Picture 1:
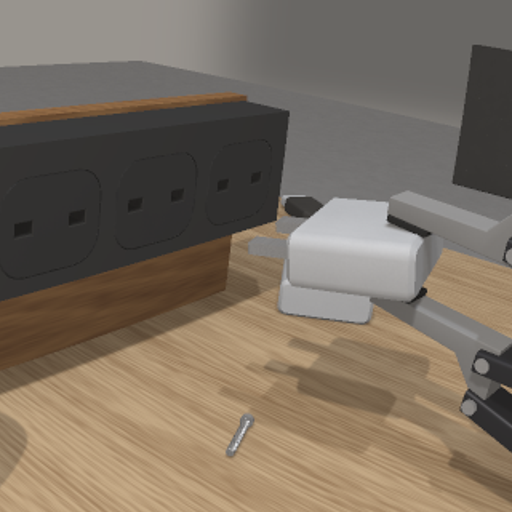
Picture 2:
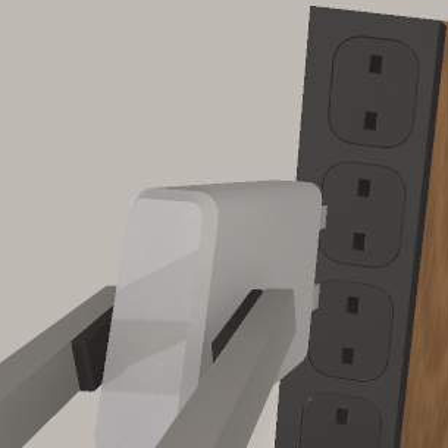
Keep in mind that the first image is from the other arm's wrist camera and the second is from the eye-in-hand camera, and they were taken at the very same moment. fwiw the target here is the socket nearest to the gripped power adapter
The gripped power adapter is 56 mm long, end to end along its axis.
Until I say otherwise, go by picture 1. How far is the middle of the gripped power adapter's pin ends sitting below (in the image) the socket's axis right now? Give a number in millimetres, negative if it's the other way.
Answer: -1.6
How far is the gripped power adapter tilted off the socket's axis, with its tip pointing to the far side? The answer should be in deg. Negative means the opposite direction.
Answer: -8
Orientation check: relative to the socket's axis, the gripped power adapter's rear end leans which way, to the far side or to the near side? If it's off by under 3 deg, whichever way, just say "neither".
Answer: far side
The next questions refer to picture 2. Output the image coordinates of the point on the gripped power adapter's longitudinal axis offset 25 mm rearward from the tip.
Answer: (263, 277)
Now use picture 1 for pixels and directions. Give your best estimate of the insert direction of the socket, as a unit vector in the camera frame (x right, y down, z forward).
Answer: [-0.72, -0.21, 0.67]
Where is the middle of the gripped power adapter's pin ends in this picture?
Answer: (265, 234)
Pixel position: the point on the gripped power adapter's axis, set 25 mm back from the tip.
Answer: (336, 242)
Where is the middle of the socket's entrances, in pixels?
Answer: (157, 200)
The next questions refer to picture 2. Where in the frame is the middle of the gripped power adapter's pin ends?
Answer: (317, 255)
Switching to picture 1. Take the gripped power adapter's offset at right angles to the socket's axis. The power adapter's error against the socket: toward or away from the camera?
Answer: Away
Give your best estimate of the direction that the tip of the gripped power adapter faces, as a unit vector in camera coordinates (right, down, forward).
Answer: [-0.85, -0.05, 0.53]
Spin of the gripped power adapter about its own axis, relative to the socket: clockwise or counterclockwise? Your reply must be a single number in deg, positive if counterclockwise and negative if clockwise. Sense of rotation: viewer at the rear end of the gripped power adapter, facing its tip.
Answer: 5
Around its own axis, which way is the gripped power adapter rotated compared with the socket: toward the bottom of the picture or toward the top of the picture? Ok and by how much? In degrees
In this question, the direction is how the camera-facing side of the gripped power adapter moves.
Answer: 5 deg down
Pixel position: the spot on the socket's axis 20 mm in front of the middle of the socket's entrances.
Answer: (198, 215)
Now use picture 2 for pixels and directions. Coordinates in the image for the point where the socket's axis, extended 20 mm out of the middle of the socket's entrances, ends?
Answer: (344, 234)
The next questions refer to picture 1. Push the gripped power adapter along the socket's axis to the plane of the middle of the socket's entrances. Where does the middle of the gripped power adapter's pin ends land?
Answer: (165, 198)
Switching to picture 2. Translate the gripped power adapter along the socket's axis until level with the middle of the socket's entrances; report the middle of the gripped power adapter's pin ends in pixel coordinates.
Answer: (362, 204)
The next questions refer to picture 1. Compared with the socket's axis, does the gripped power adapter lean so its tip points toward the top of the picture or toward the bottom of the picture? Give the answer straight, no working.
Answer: down
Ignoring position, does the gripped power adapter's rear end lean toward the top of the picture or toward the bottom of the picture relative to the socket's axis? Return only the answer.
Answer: up
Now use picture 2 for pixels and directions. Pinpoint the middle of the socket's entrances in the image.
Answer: (361, 215)
